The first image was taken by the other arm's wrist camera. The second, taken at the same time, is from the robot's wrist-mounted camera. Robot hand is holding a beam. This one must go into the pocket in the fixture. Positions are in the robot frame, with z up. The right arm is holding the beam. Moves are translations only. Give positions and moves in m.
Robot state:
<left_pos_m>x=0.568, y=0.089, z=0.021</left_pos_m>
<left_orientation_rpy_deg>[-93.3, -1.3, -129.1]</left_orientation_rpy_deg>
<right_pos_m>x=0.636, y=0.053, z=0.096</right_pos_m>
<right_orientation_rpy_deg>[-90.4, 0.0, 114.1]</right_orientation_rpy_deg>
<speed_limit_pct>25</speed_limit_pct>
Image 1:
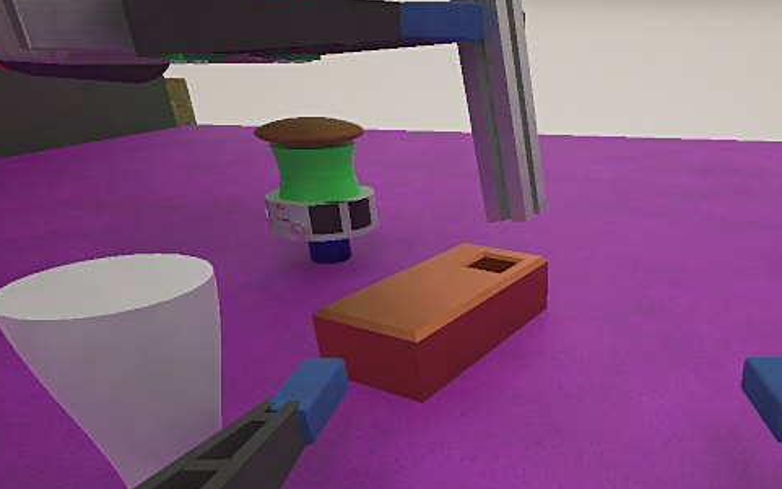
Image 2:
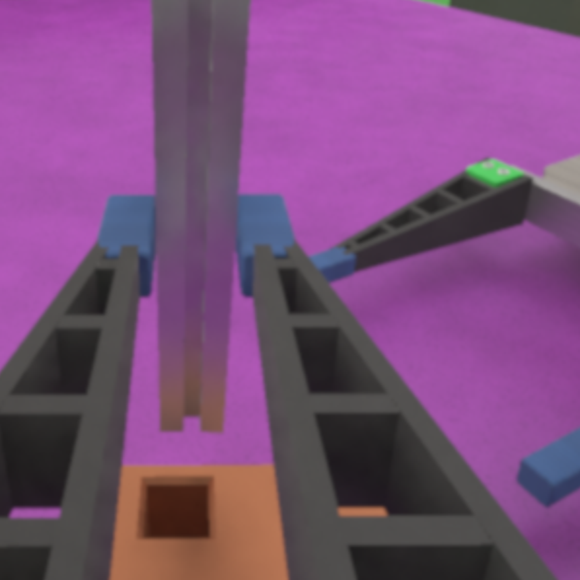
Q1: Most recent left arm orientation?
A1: [-93.3, -1.3, -129.1]

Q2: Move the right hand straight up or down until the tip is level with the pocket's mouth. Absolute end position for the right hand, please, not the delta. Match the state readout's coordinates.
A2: x=0.636, y=0.053, z=0.077

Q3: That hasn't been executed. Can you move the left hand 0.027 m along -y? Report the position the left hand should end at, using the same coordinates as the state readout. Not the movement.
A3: x=0.568, y=0.062, z=0.021
